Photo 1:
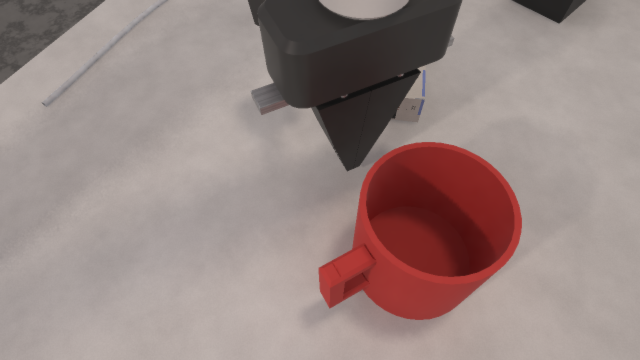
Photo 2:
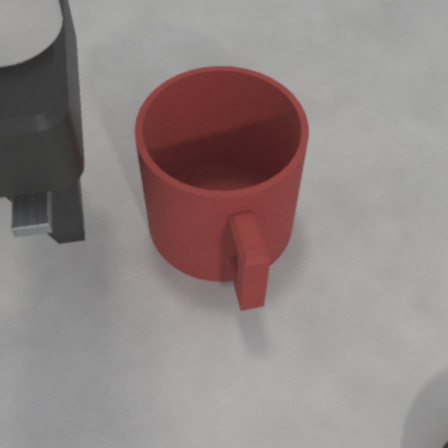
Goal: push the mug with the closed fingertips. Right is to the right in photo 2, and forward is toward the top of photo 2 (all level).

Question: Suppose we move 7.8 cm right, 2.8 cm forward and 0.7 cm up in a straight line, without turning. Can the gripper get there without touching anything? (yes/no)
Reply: no
